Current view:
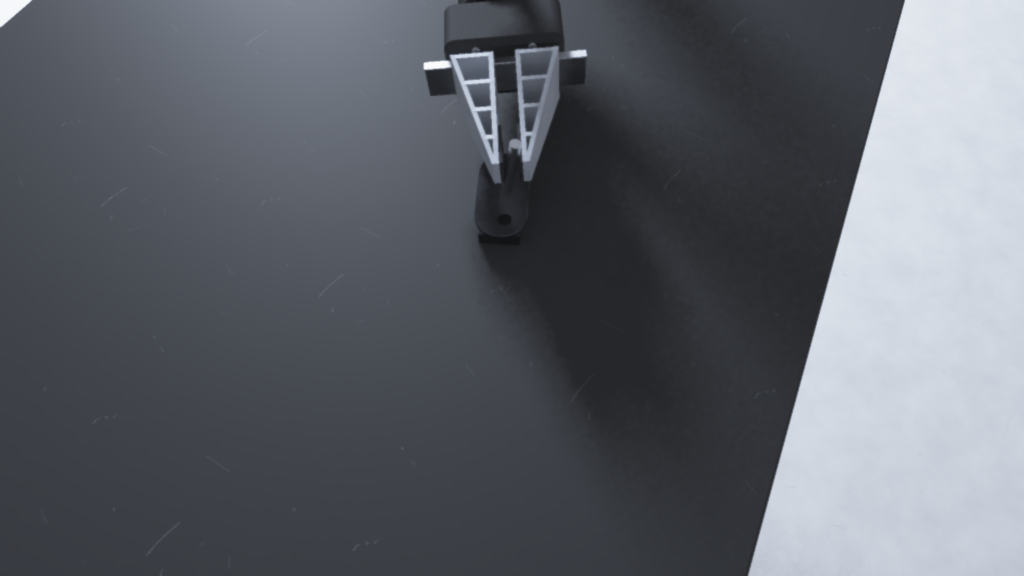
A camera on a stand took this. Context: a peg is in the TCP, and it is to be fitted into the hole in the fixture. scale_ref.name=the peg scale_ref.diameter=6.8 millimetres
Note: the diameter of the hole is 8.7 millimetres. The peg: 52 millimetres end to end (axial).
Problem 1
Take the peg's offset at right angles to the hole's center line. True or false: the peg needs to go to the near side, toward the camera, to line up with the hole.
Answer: True

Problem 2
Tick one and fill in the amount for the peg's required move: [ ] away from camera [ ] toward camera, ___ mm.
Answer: Toward camera, 7.1 mm

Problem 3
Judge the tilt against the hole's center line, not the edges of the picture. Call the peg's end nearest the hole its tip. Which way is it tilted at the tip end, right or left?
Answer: left

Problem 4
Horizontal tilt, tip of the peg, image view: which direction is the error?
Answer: Left

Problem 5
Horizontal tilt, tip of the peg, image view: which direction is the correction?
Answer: Right
